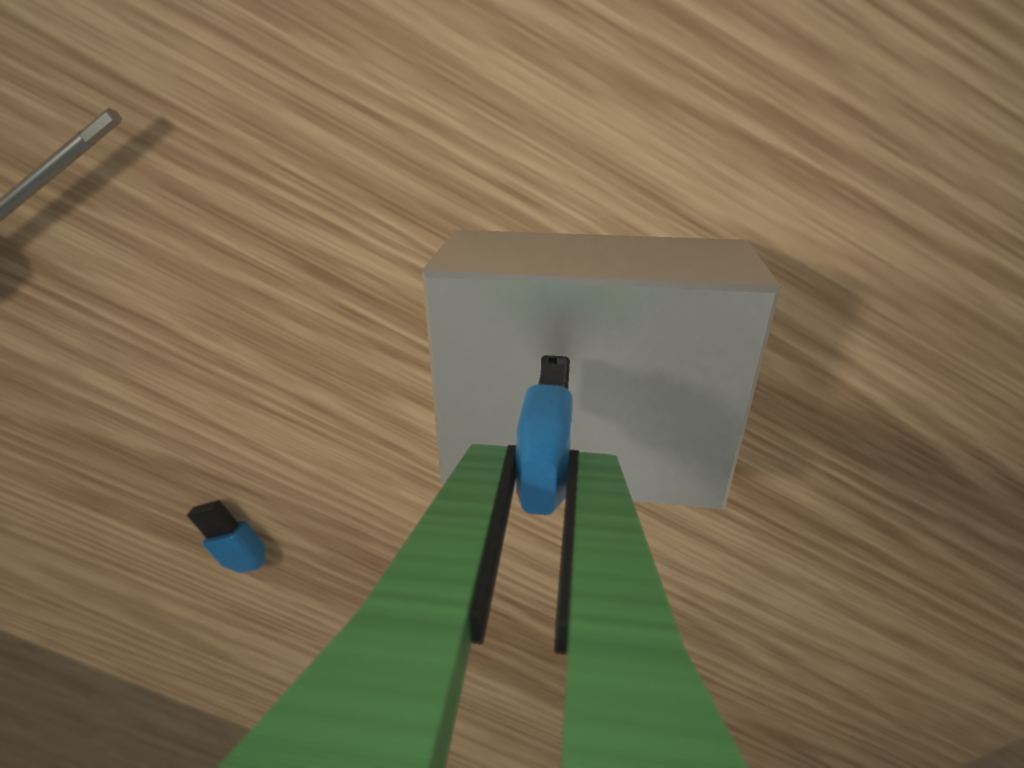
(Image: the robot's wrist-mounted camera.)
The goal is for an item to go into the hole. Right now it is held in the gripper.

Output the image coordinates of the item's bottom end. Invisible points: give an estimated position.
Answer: [552, 390]
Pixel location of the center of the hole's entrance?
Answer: [554, 383]
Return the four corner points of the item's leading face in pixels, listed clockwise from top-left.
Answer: [542, 362], [565, 364], [563, 416], [540, 414]
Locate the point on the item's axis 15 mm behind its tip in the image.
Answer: [546, 433]
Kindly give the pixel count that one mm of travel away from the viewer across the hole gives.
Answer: 4.0
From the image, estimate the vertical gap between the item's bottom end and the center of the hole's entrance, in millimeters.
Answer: 7.8
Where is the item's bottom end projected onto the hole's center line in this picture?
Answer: [551, 403]
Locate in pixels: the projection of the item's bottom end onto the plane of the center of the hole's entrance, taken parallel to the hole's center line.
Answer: [555, 370]
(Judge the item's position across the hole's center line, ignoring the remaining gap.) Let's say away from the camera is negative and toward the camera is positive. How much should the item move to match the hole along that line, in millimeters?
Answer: -3.2 mm
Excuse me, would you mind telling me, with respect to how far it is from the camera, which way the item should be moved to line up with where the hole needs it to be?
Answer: Farther from the camera
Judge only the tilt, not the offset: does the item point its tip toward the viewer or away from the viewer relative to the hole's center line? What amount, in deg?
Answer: 0.2° away
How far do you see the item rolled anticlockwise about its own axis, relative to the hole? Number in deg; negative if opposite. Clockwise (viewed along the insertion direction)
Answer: 0.2
